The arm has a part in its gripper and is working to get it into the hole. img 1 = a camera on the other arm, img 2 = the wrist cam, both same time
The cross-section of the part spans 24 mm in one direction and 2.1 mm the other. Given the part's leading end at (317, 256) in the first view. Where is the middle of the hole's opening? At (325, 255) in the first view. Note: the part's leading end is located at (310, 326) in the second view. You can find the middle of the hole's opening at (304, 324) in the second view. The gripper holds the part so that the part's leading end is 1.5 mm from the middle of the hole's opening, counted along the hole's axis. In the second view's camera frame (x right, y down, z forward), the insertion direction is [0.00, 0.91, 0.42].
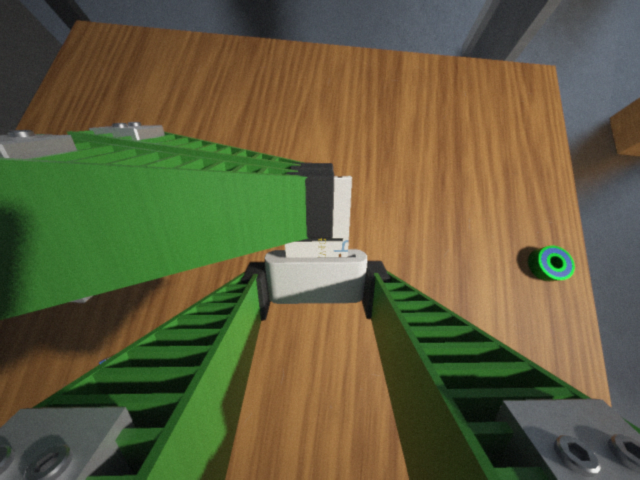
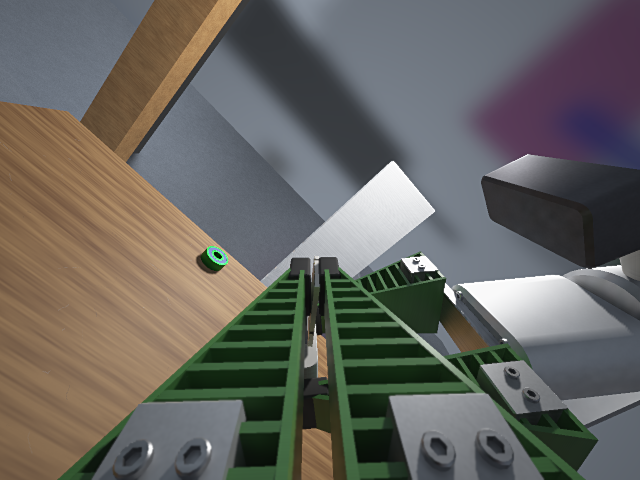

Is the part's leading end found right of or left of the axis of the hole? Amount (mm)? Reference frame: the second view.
right, 2.7 mm
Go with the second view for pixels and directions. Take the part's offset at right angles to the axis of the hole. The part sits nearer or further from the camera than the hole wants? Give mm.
Nearer, 3.4 mm.
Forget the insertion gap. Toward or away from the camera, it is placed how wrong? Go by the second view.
Too much toward the camera
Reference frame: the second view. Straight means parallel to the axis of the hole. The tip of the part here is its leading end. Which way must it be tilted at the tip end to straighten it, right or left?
right
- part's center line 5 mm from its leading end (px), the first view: (316, 245)
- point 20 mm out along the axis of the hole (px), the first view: (325, 209)
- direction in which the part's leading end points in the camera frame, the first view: [0.02, 0.83, 0.55]
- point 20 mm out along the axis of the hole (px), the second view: (303, 290)
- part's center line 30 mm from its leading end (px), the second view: (316, 273)
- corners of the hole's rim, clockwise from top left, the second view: (301, 307), (307, 307), (308, 343), (301, 344)
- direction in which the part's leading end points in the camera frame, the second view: [-0.10, 0.90, 0.43]
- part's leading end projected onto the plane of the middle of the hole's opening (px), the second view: (310, 328)
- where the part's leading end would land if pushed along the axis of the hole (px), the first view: (317, 259)
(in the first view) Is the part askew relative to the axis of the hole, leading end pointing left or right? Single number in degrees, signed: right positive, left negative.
1
